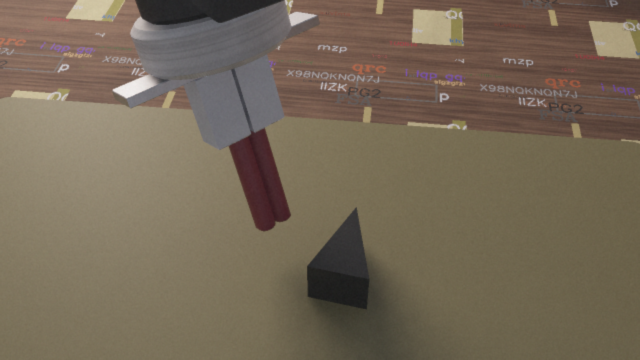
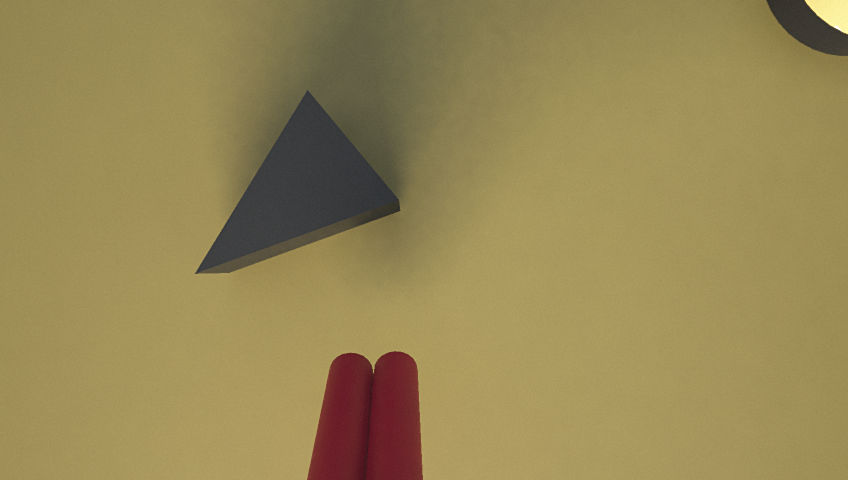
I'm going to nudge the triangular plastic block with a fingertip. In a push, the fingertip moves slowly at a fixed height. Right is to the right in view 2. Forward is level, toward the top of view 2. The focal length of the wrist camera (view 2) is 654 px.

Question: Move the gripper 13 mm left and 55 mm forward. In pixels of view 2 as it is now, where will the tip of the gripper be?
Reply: (327, 172)

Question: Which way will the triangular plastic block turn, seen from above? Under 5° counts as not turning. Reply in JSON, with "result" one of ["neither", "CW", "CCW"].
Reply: {"result": "CCW"}

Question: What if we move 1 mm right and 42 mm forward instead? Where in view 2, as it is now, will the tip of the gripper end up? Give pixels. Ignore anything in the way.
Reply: (378, 218)

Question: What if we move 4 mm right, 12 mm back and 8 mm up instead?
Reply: (387, 427)

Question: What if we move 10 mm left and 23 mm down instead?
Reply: (346, 362)

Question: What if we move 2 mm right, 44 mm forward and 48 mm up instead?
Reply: (369, 191)
